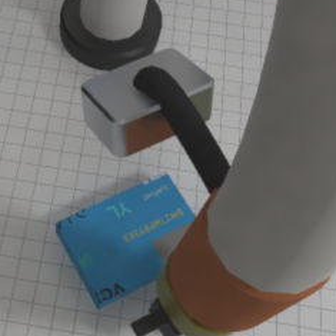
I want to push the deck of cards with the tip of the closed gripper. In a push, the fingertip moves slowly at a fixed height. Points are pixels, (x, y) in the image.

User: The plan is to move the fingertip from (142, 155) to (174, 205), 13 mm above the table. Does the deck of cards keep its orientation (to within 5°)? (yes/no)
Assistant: no
